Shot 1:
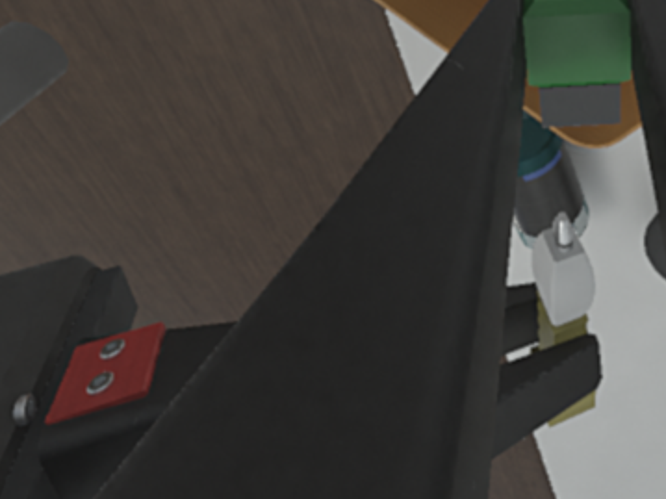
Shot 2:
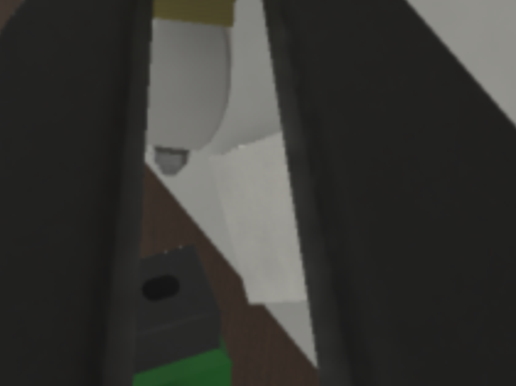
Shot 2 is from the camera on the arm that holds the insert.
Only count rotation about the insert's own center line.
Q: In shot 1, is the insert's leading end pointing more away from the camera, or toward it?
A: Toward
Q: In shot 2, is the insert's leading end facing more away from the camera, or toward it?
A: Away
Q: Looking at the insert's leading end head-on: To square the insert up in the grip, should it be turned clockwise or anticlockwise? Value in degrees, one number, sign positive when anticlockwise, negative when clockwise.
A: -3
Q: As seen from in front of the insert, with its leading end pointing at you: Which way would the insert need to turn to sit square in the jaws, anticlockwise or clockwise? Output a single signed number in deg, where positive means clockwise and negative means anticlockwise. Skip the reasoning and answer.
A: 3
